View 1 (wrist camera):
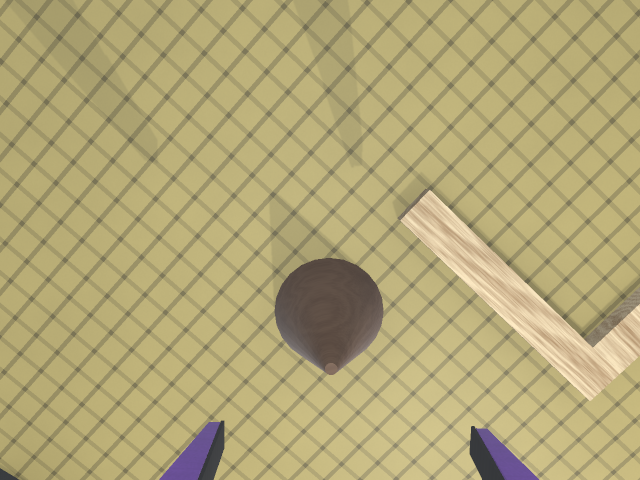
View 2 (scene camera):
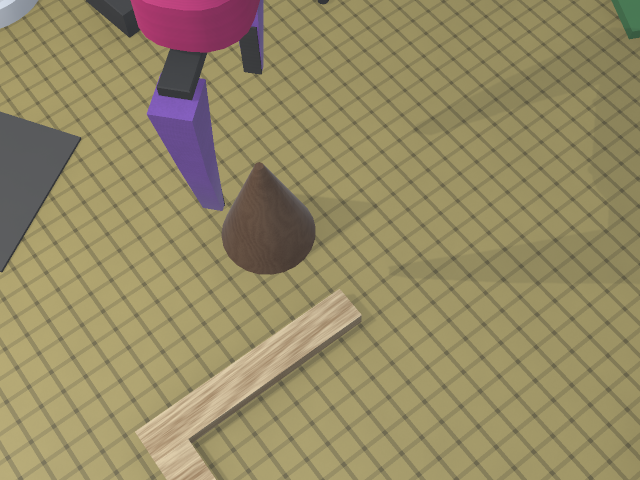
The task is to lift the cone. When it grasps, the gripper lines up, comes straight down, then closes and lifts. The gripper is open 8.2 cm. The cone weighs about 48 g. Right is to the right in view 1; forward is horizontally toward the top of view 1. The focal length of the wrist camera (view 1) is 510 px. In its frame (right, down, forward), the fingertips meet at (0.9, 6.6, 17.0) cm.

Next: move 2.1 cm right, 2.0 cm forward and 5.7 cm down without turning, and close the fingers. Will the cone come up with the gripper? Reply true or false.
false

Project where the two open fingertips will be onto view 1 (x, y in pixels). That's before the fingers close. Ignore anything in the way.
(296, 322) and (483, 326)

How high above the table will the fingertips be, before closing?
5.6 cm

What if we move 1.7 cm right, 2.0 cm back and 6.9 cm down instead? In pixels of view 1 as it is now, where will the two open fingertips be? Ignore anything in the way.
(288, 396) and (462, 400)
